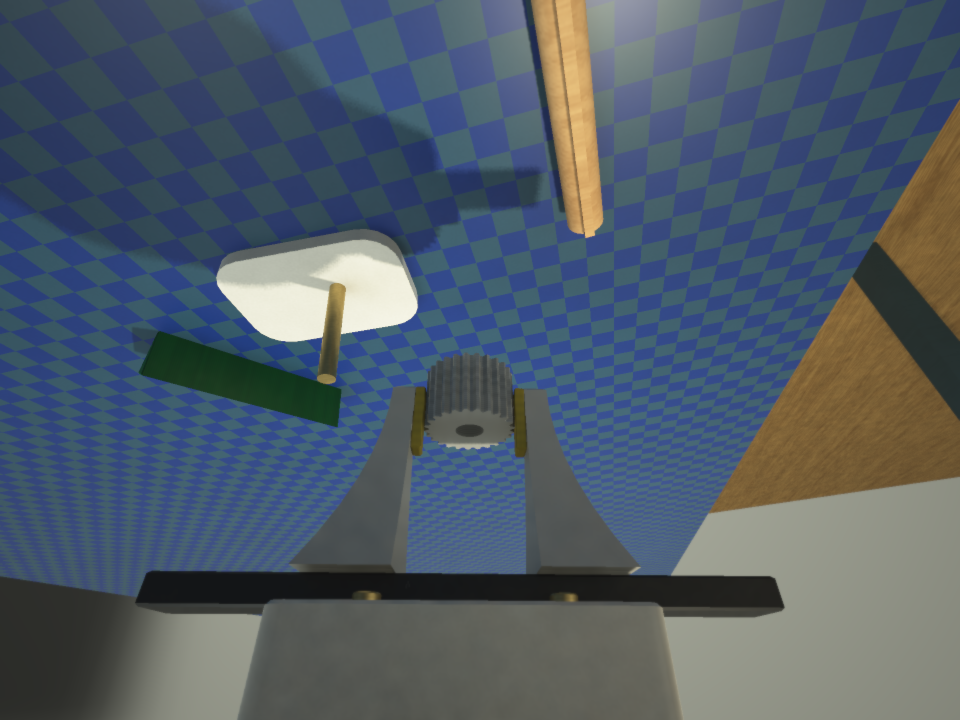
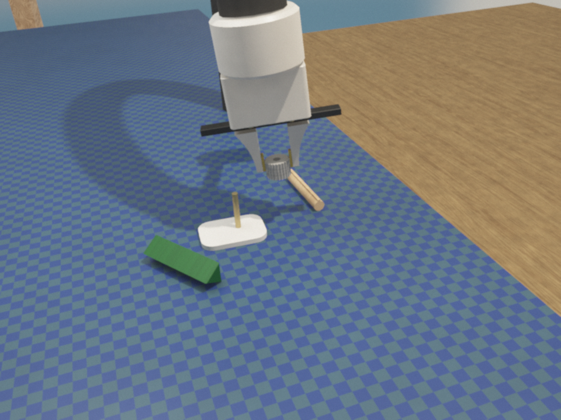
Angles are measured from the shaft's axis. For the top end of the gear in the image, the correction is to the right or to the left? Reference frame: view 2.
right
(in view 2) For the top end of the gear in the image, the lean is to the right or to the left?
left
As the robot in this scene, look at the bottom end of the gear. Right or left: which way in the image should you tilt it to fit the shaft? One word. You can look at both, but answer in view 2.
left
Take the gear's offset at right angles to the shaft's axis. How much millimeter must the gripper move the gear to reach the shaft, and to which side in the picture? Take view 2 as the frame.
41 mm to the left
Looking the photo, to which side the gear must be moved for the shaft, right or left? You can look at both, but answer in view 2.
Left
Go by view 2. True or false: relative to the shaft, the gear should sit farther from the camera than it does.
False
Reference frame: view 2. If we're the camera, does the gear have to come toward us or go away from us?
toward us
